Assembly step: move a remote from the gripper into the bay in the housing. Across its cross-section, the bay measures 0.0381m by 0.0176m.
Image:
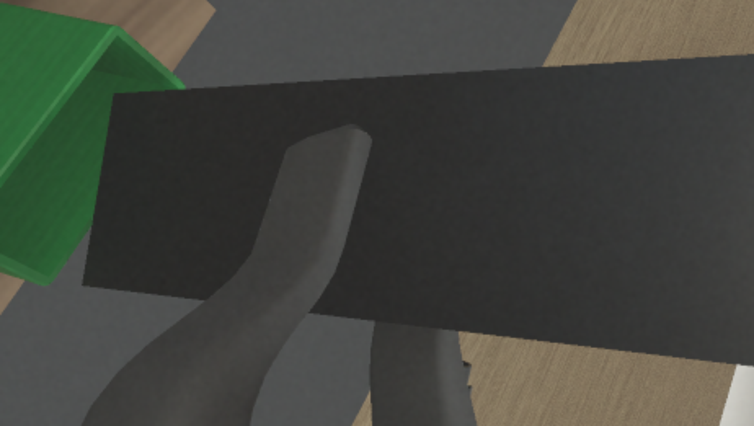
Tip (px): (133, 190)
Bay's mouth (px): (83, 154)
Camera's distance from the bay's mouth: 18.6 cm
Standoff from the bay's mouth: 4.4 mm
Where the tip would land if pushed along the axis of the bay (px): (114, 184)
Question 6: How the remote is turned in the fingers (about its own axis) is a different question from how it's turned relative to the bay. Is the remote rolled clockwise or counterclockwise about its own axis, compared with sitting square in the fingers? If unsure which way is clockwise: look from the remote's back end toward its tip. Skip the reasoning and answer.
Counterclockwise
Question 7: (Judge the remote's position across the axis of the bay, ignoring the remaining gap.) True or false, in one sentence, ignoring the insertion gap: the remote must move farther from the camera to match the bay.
False, it must not move farther from the camera.
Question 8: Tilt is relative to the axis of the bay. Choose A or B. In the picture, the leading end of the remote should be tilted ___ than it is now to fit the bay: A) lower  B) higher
B
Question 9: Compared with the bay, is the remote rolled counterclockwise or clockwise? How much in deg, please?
Counterclockwise, 24.2 degrees
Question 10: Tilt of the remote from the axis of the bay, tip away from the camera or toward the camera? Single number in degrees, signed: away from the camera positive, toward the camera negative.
+15.6
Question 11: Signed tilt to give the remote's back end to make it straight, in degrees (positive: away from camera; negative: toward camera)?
+15.6°
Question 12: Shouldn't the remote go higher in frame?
Yes
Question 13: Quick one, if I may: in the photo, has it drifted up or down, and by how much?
Down, 3.7 mm
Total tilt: 17.3 degrees
